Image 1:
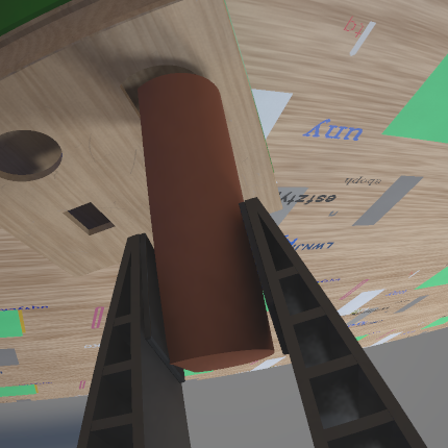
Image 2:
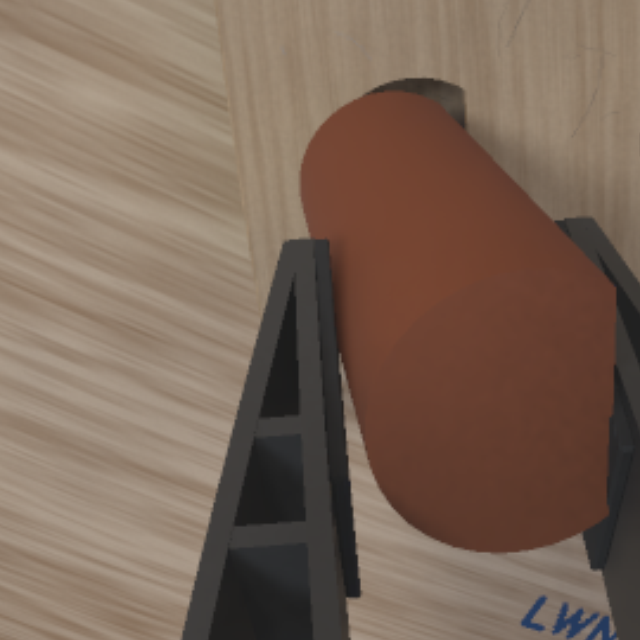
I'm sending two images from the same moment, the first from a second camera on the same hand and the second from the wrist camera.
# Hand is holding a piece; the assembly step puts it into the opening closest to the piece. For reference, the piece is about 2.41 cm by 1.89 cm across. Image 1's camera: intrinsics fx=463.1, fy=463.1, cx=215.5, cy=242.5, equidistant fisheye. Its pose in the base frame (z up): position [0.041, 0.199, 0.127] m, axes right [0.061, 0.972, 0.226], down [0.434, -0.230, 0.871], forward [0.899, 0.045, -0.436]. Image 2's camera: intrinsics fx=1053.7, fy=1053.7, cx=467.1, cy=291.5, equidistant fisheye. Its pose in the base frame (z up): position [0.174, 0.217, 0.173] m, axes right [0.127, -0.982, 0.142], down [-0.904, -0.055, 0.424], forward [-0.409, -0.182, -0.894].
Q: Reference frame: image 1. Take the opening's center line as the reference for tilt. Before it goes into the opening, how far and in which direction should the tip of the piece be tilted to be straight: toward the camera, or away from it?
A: 4° away from the camera
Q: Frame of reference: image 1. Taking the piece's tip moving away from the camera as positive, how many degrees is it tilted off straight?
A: -4°
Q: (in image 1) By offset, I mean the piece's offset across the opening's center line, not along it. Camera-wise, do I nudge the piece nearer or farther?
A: farther
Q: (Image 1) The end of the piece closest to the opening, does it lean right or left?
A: It leans right.
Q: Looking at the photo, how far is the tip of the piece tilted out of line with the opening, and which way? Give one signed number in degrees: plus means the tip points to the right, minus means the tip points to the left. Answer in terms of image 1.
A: 4°
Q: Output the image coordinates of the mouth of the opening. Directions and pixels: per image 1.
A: (159,100)
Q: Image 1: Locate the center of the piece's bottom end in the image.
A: (175,104)
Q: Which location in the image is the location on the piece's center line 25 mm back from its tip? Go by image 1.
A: (187,187)
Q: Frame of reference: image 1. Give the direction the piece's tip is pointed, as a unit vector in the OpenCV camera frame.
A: [-0.16, -0.91, 0.38]
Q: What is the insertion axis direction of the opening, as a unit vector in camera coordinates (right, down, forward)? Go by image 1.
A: [-0.23, -0.87, 0.44]
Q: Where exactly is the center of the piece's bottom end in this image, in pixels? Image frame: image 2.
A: (390,181)
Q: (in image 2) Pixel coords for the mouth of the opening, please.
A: (416,167)
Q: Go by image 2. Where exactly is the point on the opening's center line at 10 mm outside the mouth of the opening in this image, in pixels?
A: (424,192)
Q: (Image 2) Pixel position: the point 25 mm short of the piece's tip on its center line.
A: (425,243)
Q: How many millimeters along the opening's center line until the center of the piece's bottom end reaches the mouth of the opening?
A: 4 mm
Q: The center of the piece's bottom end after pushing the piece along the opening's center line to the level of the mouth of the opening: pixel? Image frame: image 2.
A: (388,172)
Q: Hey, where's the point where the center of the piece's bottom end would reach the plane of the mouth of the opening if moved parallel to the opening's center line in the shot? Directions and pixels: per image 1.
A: (172,94)
